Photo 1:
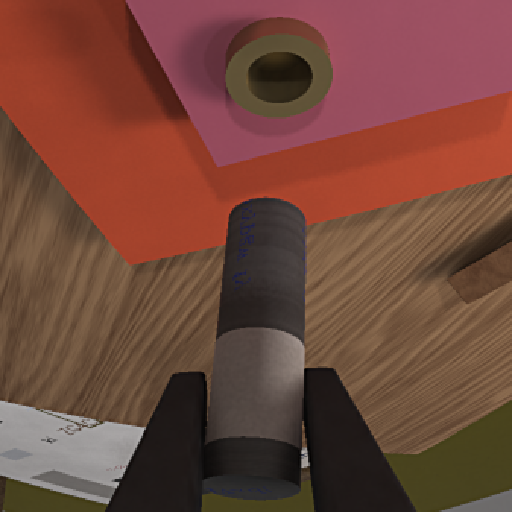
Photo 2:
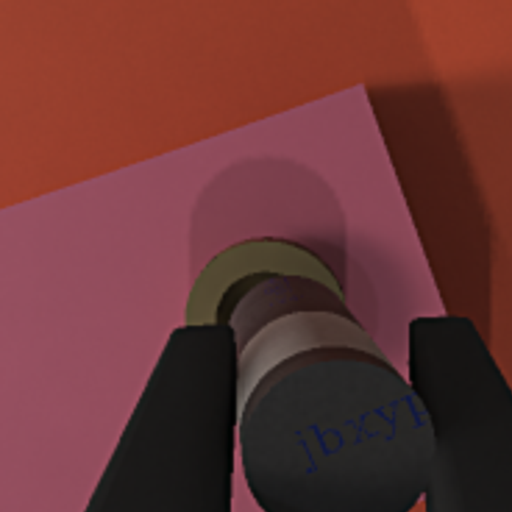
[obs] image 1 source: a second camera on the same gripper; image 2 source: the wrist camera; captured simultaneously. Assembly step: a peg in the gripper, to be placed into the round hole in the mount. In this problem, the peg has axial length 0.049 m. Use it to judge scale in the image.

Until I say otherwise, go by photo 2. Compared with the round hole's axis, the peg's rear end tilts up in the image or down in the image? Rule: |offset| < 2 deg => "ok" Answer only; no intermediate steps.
ok

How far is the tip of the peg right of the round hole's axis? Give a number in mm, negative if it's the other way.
+4

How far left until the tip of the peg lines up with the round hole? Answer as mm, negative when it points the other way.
+4

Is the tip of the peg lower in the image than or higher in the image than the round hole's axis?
higher

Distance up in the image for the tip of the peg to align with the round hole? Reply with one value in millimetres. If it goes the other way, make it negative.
-4

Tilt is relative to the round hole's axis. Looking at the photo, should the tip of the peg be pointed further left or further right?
It should be pointed further right.

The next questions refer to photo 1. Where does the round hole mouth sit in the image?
(279, 78)

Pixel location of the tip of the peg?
(267, 222)

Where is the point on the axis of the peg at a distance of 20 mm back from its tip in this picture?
(261, 318)

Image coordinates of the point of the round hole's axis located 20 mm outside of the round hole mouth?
(286, 143)

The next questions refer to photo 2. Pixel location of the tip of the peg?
(290, 336)

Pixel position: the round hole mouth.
(265, 321)

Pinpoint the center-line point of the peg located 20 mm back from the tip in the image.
(305, 373)

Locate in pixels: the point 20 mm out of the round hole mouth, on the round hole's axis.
(259, 346)

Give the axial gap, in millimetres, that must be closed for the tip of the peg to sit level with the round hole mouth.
36 mm

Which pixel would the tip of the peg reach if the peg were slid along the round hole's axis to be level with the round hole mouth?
(295, 292)

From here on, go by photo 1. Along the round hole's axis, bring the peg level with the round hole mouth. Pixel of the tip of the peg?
(259, 93)
